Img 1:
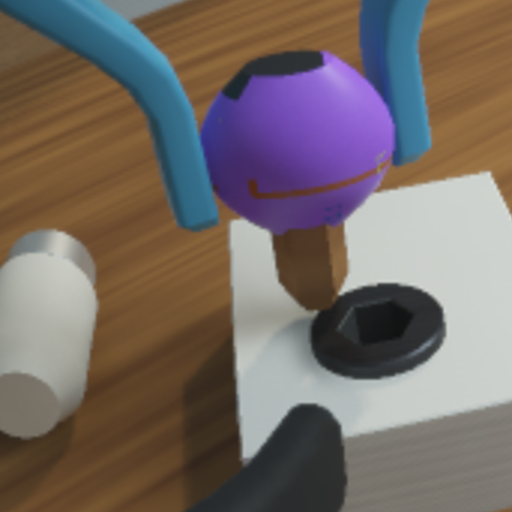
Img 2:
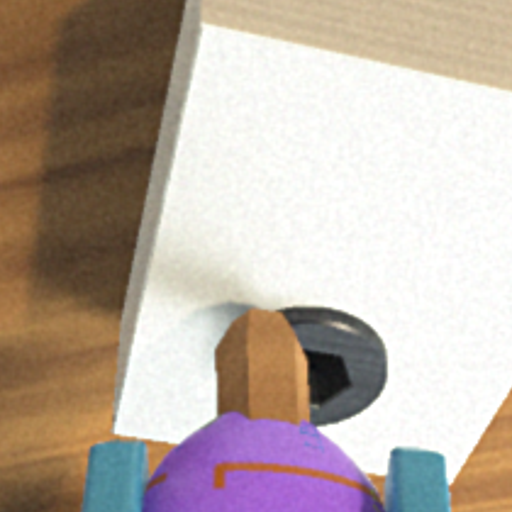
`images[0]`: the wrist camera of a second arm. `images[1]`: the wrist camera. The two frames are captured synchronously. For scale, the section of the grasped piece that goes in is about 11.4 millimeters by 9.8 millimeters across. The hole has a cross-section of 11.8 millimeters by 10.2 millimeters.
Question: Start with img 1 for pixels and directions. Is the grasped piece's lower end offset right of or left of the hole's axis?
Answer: Left
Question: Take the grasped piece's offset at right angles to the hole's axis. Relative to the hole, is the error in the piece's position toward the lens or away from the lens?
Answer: Away from the lens
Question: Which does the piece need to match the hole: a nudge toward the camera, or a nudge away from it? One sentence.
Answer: It needs a nudge toward the camera.
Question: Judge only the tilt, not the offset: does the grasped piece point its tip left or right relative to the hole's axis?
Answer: Left
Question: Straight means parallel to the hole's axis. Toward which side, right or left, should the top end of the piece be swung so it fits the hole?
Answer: left
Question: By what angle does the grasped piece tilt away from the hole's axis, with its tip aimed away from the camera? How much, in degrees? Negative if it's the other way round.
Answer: 4.9
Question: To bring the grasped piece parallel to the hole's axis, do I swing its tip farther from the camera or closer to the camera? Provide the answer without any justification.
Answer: Closer
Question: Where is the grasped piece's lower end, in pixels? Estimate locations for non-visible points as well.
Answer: (317, 298)
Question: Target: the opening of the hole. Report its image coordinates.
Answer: (376, 321)
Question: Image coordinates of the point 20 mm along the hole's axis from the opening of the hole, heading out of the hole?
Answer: (355, 208)
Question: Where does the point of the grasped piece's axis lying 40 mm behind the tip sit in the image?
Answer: (288, 70)
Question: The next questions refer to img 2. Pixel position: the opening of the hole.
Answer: (307, 378)
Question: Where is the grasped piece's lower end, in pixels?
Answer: (260, 325)
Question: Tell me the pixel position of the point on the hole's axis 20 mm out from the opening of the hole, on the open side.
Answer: (309, 505)
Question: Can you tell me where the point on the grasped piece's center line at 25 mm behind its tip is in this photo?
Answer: (265, 503)
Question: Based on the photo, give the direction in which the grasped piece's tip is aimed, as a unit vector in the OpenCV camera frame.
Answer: [-0.03, -0.90, 0.44]
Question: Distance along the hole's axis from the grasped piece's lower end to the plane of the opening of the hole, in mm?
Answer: 0.5 mm
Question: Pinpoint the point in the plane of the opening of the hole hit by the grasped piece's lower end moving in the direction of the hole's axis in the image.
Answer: (260, 322)
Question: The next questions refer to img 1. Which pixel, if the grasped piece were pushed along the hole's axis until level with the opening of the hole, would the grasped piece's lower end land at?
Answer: (317, 300)
